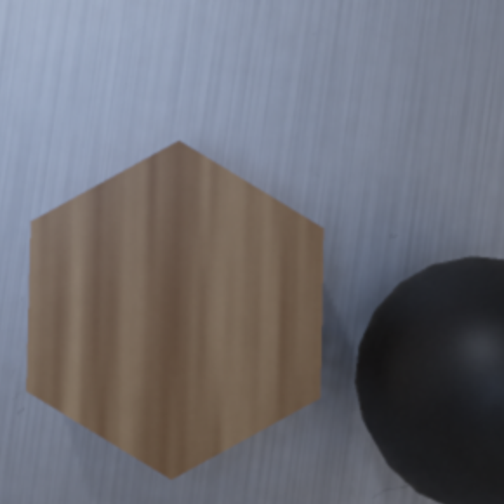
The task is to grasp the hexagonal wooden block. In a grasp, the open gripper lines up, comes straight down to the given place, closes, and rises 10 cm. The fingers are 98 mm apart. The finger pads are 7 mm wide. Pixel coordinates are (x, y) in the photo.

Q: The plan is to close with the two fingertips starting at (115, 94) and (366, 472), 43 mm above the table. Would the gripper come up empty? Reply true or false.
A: true
